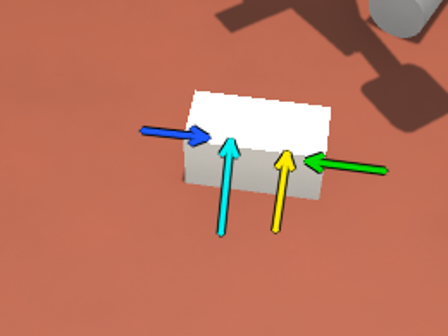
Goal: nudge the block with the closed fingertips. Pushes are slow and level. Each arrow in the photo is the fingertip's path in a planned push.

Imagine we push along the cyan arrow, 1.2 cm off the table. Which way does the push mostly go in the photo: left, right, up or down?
up

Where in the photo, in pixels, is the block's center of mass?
(257, 145)

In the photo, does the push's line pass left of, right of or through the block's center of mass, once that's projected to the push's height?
Left of it

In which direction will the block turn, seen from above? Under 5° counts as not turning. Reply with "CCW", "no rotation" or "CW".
CW
